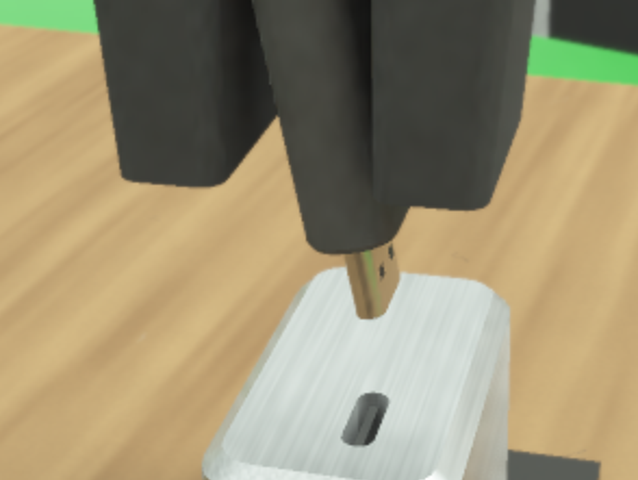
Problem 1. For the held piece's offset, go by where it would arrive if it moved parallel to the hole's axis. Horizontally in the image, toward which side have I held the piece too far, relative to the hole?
The right.

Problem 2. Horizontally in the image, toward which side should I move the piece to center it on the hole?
The left.

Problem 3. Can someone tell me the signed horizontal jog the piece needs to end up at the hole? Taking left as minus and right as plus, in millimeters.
-1.3 mm

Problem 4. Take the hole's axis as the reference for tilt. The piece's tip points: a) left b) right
b

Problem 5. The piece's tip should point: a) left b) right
a

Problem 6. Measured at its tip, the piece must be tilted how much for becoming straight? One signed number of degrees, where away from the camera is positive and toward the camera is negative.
+2°

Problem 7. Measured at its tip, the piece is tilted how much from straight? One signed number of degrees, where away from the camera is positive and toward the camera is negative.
-2°

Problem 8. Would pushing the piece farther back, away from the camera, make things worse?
Yes
